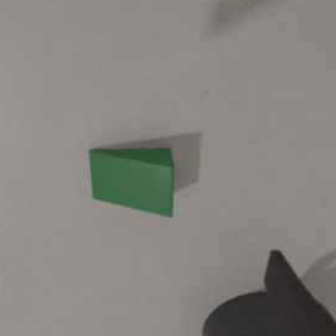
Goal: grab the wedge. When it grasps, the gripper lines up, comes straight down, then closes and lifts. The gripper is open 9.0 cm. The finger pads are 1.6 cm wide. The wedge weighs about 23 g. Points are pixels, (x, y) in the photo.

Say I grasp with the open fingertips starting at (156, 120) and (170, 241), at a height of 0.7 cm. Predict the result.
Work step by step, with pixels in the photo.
Way in: clear.
The fingers overlap it by 1.8 cm from their tips.
Width at the pads: 3.6 cm
Once gripped, the pads press on it about 5° from head-on.
Weight: about 23 g
Center of mass: (141, 179), 1.5 cm horizontally from the middle of where it's gripped
The pads can hold that.
Answer: It's held firmly, and lifts cleanly.
